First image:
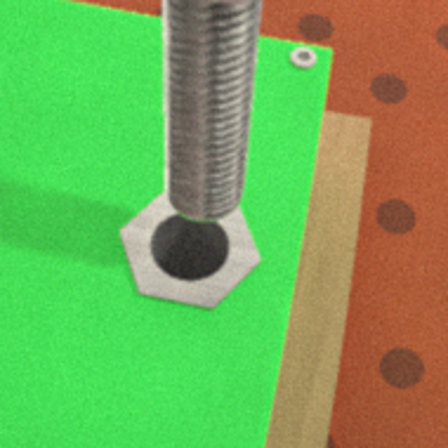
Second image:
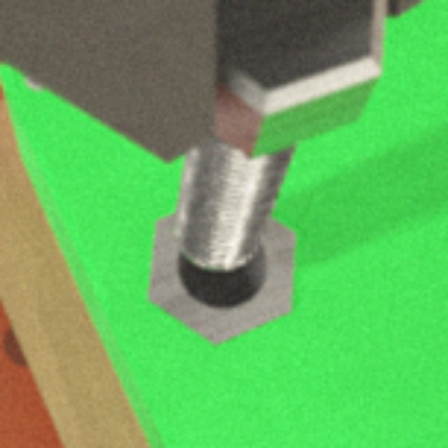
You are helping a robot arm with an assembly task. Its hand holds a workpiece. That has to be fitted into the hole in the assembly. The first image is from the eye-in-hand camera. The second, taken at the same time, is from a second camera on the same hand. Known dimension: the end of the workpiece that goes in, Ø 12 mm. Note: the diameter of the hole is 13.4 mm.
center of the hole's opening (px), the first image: x=189, y=245
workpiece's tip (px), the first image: x=204, y=191
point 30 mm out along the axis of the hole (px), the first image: x=197, y=147
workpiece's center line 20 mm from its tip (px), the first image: x=208, y=109
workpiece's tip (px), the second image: x=218, y=228
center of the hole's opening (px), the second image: x=222, y=265
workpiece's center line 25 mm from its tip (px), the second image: x=237, y=157
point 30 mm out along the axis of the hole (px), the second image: x=233, y=190
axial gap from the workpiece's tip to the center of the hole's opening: 18 mm
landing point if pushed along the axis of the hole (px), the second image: x=212, y=270
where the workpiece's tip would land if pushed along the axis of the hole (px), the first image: x=199, y=247
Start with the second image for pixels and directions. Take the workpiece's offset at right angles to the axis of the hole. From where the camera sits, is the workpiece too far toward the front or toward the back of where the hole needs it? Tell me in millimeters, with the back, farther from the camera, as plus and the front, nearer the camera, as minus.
-1 mm
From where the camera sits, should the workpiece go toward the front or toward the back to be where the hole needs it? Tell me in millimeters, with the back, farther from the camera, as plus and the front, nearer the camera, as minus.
+1 mm
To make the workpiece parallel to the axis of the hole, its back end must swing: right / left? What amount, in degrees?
2.5° left
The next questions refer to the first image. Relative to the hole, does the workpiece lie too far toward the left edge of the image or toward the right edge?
It lies too far toward the right edge.
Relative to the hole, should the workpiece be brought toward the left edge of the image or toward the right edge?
It should be brought toward the left edge.
